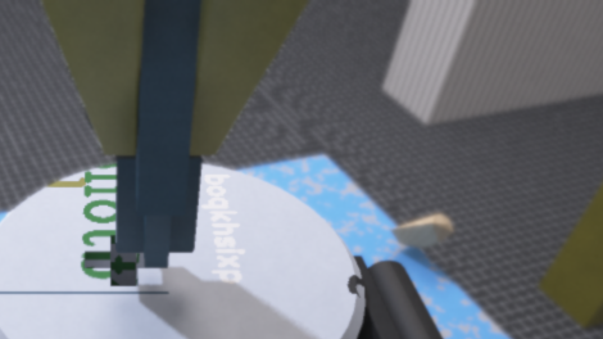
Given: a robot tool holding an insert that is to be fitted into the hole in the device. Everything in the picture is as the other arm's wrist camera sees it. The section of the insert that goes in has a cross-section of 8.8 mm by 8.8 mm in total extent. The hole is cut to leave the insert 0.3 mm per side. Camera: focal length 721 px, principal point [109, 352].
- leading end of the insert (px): [154, 246]
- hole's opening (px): [123, 259]
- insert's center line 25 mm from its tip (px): [165, 13]
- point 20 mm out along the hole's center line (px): [126, 104]
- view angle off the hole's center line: 50°
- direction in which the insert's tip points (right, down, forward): [0.00, 0.75, 0.67]
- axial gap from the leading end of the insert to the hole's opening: 4.0 mm
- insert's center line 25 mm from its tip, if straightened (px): [167, 23]
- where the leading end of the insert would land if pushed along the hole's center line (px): [152, 273]
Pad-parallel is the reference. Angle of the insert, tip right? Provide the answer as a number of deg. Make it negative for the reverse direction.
0
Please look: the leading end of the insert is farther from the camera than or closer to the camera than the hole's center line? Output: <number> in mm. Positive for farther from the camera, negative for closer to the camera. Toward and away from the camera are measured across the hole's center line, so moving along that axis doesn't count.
-2.4
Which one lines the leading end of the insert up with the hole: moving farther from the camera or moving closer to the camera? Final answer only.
farther
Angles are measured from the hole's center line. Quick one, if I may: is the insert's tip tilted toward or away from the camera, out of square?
Toward
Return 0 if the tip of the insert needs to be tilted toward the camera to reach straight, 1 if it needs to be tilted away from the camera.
1
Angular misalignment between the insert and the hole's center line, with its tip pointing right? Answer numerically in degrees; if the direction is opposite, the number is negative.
0
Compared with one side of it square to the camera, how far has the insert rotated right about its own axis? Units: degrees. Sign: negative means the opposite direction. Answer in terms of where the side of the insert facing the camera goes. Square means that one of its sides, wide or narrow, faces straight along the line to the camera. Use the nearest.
+4
